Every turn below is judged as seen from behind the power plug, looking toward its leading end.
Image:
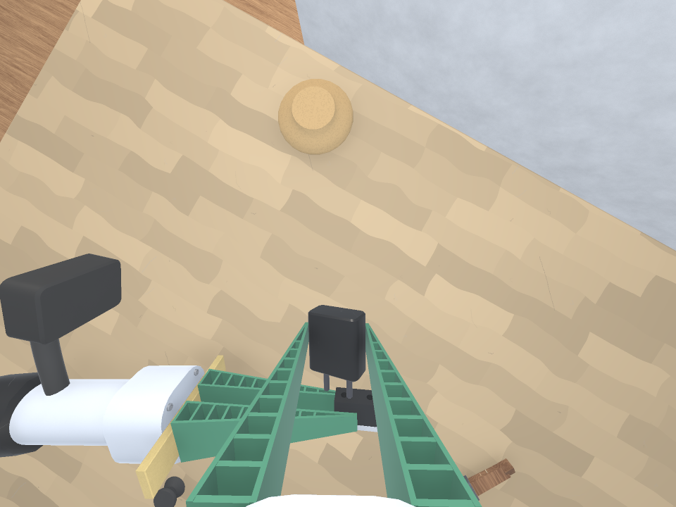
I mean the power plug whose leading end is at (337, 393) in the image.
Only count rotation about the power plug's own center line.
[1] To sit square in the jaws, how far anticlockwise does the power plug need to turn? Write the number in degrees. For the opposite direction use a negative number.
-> 27
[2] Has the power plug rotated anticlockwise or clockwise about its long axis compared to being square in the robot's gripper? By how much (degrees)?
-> 27° clockwise
